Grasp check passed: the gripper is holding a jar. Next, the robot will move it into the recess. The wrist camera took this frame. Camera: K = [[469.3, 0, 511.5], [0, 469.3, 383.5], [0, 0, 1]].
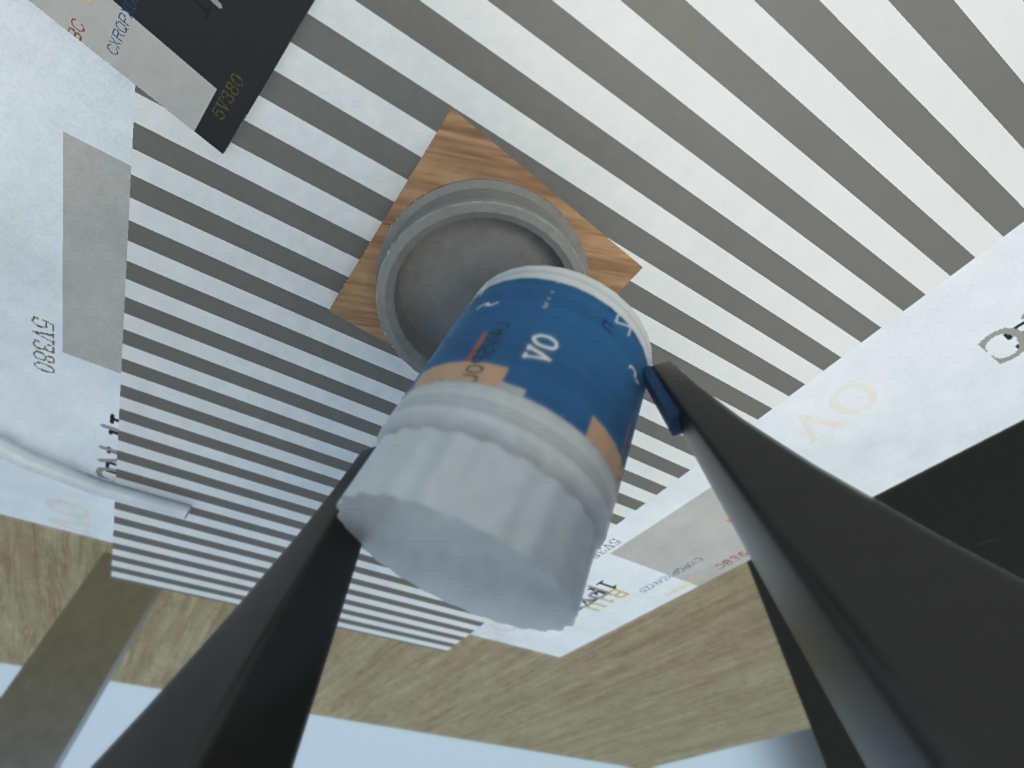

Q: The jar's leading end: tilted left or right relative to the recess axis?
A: Right
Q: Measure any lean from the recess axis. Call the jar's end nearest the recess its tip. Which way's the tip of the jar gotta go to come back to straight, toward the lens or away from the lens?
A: Away
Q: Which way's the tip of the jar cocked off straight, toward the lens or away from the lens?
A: Toward
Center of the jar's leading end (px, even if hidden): (557, 342)
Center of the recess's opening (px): (484, 310)
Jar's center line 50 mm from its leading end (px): (469, 530)
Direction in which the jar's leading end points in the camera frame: [0.36, -0.69, 0.62]
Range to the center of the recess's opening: 13.0 cm
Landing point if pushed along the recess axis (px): (548, 302)
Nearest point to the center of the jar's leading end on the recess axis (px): (484, 351)
